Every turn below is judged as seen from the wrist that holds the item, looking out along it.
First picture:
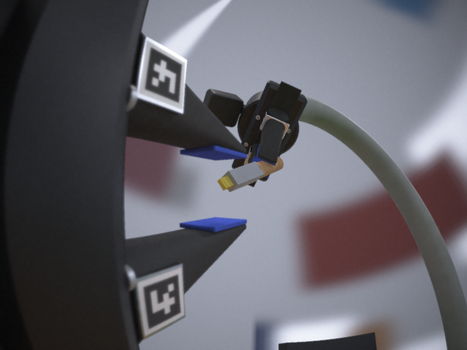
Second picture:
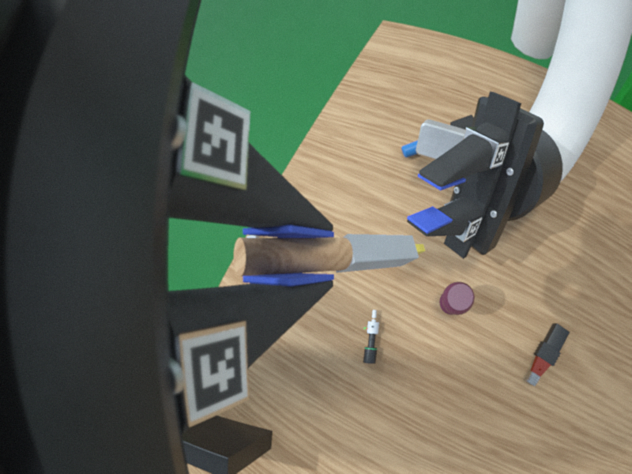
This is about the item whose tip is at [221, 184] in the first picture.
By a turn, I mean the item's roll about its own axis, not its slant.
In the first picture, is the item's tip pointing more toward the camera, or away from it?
toward
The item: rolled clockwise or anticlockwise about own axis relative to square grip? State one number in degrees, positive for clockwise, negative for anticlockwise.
-19
